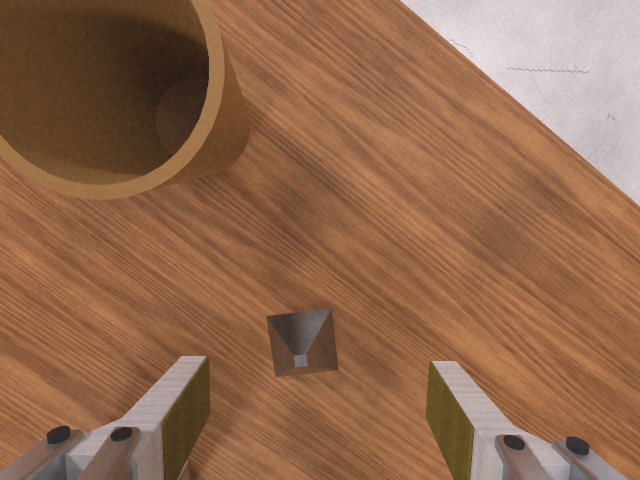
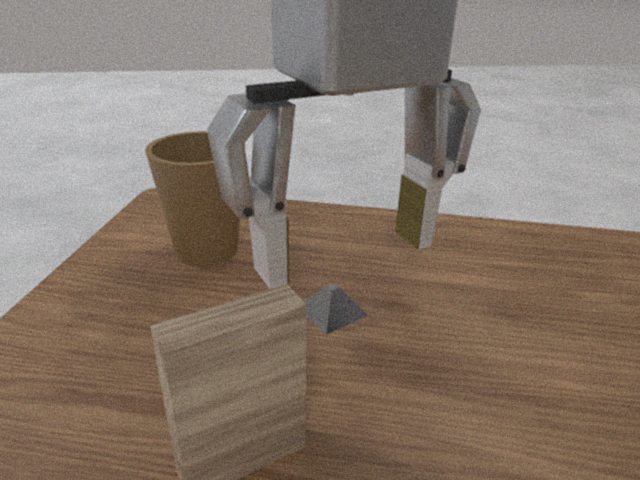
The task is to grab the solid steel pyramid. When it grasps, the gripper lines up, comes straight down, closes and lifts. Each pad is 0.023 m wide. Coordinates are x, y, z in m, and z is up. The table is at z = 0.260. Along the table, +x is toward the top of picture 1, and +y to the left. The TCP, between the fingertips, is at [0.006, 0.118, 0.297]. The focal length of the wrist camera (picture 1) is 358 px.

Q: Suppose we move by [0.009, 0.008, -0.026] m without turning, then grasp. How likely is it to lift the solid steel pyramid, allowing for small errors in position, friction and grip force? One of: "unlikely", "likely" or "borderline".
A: borderline
